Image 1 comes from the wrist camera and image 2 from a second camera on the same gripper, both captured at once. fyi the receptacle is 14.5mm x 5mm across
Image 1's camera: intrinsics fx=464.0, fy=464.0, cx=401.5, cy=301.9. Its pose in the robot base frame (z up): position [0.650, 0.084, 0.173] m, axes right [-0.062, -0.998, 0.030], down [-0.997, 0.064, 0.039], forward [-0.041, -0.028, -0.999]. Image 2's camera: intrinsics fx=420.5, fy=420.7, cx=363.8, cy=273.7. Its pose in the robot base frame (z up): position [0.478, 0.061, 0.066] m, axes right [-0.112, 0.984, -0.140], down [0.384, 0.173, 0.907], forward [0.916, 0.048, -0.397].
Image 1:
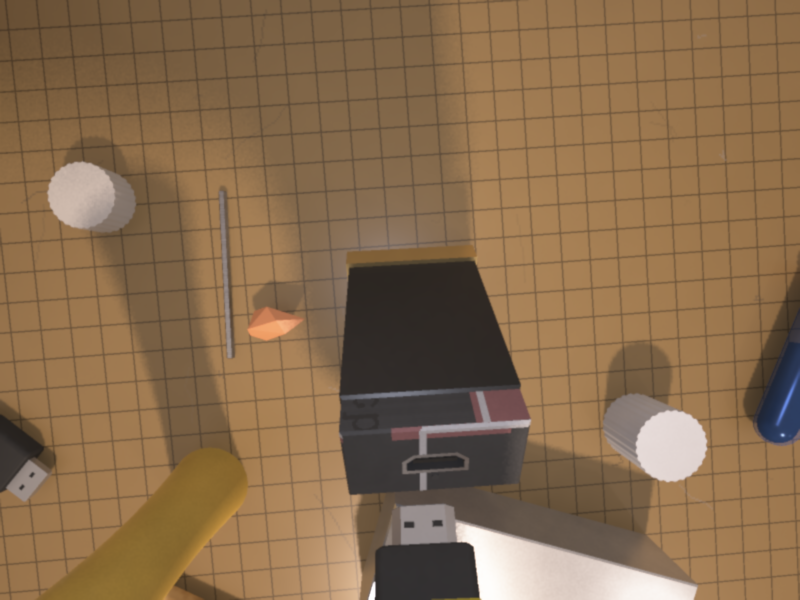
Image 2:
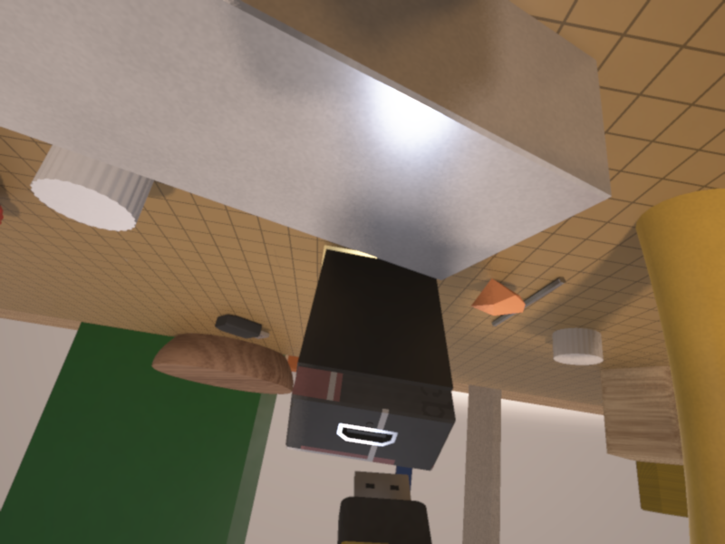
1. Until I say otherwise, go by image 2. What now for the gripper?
Swing the gripped HDMI plug's back end 3.8 degrees left and 8.2 degrees away from the camera, pivoting on its tip. Twist it 3.1 degrees clockwise, as seen from its back end. Move the gripped HDMI plug 4.2 mm left and 0.7 mm toward the camera. Then push it straight in.

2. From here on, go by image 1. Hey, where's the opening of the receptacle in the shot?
(435, 462)

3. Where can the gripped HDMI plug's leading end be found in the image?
(422, 508)

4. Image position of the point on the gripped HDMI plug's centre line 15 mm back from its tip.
(426, 582)

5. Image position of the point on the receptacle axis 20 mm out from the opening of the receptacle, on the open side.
(446, 542)

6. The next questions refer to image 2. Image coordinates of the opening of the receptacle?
(366, 435)

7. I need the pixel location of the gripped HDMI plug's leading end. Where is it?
(380, 478)

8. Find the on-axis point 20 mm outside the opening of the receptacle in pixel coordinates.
(362, 507)

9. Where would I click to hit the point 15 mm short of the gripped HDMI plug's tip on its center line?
(383, 535)

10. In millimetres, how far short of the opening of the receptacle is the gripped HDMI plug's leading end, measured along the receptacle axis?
11.8 mm

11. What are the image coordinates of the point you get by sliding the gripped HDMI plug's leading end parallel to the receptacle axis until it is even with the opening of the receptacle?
(381, 438)

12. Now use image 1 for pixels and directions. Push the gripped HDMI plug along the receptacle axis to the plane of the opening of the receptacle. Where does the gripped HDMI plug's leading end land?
(418, 464)

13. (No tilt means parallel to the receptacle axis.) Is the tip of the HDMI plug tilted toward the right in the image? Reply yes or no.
yes

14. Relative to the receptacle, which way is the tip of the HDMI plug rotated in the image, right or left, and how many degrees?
Right, 3.0 degrees

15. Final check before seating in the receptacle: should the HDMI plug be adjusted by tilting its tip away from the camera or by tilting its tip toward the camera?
It should be adjusted by tilting its tip 8.5° away from the camera.
